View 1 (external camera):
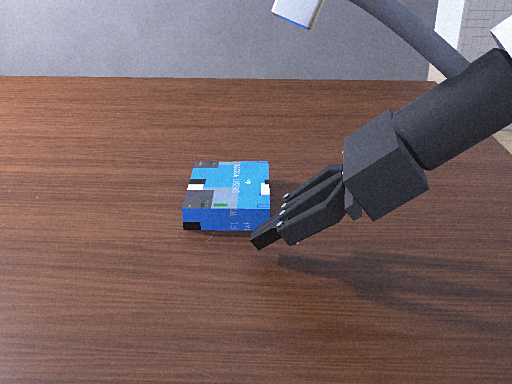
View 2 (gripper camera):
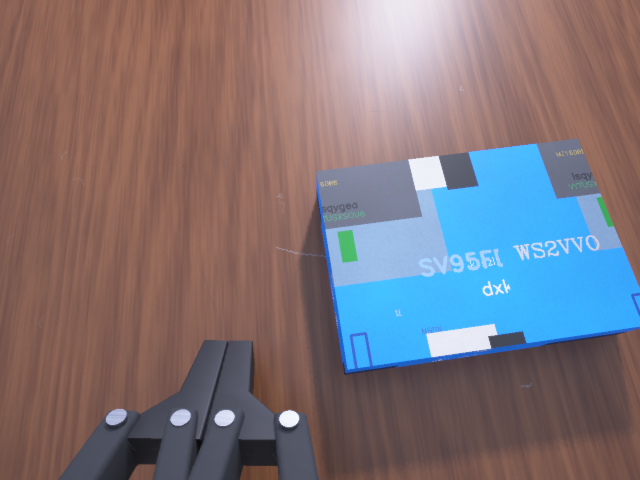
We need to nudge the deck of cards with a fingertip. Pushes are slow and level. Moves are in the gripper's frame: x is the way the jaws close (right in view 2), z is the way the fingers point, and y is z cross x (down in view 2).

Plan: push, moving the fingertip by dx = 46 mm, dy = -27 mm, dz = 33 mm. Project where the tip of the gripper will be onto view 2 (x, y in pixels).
[378, 223]

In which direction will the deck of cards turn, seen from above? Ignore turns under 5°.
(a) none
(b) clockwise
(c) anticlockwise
b

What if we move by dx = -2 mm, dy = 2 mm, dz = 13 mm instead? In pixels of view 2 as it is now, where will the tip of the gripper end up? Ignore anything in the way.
[230, 328]

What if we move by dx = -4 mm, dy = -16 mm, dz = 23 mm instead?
[226, 264]

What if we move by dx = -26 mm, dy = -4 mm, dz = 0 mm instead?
[139, 342]
